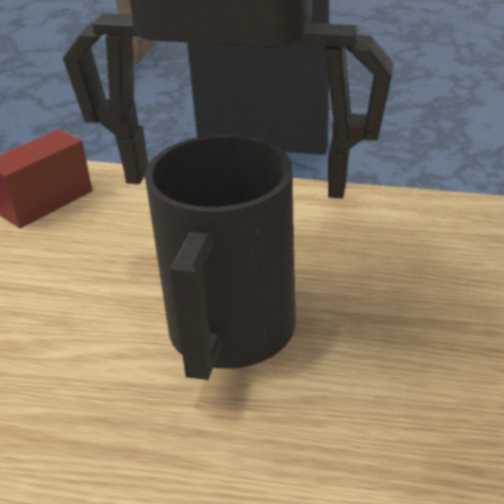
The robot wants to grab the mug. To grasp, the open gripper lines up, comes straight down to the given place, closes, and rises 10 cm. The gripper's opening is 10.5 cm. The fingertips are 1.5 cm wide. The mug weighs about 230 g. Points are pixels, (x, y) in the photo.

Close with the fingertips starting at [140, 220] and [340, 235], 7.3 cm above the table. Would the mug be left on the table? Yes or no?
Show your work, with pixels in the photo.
Way in: clear.
The fingers overlap it by 3.0 cm from their tips.
Width at the pads: 7.2 cm
Once gripped, the pads press on it head-on.
Weight: about 230 g
Center of mass: [223, 268], 0.2 cm horizontally from the middle of where it's gripped
The pads can hold that.
Answer: No
